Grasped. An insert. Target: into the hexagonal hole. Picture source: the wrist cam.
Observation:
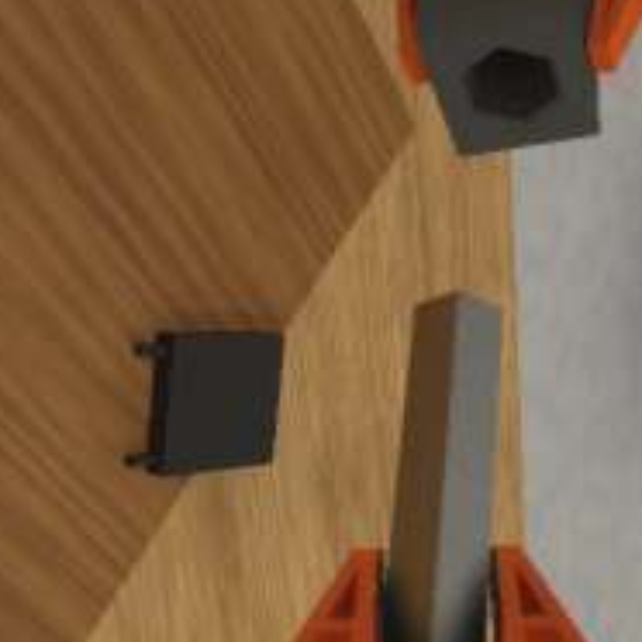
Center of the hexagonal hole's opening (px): (510, 89)
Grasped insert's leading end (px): (458, 324)
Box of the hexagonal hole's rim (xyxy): [462, 52, 558, 124]
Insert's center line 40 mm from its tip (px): (438, 581)
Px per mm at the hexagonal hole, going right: 7.4
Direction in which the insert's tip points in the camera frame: [0.06, -0.81, 0.59]
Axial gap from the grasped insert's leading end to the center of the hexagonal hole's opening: 28.0 mm
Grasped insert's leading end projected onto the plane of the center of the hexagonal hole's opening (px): (464, 166)
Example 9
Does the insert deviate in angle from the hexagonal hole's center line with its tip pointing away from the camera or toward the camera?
Away
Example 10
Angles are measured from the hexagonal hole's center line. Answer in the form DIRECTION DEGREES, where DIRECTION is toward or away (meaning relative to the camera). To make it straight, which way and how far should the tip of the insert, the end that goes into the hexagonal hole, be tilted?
toward 6
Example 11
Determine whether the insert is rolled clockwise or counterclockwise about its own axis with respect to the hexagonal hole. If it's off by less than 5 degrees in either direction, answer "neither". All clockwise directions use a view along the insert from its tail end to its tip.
Clockwise
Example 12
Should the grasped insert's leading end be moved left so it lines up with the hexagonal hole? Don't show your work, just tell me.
No
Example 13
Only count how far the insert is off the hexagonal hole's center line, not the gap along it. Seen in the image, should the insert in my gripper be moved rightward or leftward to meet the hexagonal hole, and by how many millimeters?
Rightward, 6.1 mm
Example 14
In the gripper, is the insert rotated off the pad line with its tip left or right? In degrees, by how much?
Right, 5 degrees
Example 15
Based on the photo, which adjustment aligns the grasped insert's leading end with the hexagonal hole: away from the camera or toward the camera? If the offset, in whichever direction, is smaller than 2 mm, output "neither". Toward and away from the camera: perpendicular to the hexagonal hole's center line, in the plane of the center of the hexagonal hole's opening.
Toward
